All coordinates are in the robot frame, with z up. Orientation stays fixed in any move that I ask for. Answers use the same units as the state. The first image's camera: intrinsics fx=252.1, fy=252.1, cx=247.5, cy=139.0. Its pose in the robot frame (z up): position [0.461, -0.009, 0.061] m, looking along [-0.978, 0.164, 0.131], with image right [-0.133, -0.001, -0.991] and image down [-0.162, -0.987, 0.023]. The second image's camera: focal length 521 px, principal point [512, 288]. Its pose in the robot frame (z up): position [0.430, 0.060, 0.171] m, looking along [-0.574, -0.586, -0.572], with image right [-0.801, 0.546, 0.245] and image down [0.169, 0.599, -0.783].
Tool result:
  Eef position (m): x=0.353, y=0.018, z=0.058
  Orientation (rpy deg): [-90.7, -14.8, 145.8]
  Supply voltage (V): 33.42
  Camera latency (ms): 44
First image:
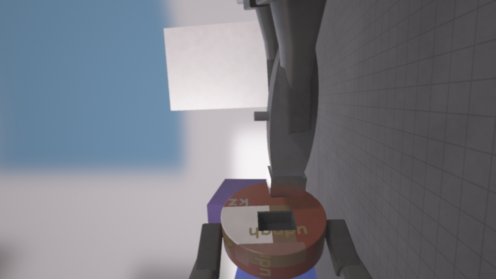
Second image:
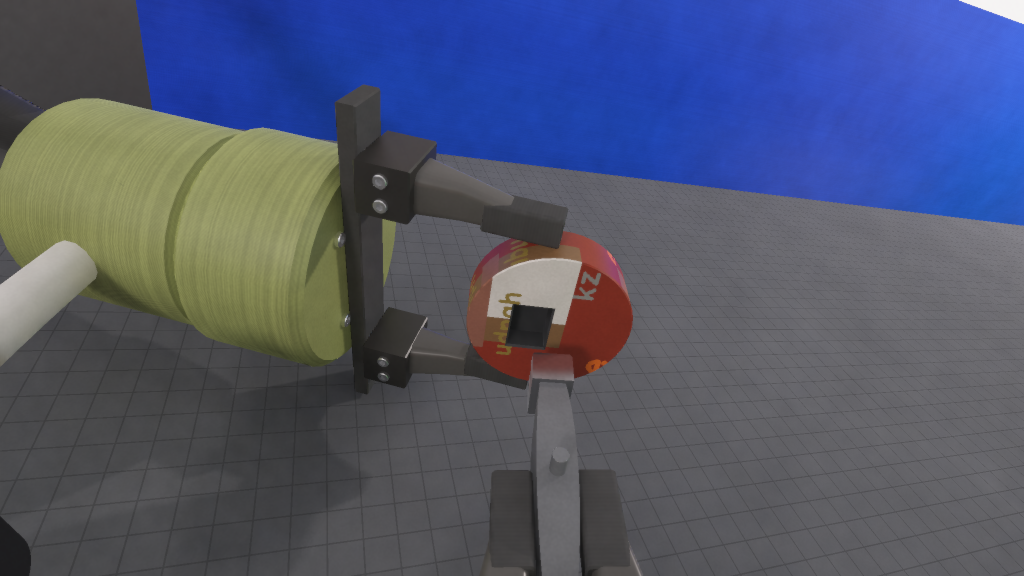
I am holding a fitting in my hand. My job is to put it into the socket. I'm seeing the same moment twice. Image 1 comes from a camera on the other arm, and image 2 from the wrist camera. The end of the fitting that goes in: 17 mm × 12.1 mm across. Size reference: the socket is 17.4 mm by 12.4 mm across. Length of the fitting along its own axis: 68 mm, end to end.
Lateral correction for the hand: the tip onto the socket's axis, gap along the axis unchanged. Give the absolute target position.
x=0.359, y=0.014, z=0.062
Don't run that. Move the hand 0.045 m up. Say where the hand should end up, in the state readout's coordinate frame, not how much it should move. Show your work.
Now at x=0.353, y=0.018, z=0.058
Move by x=0.000, y=0.000, z=0.045
x: 0.353 + 0.000 = 0.353
y: 0.018 + 0.000 = 0.018
z: 0.058 + 0.045 = 0.103
So: x=0.353, y=0.018, z=0.103
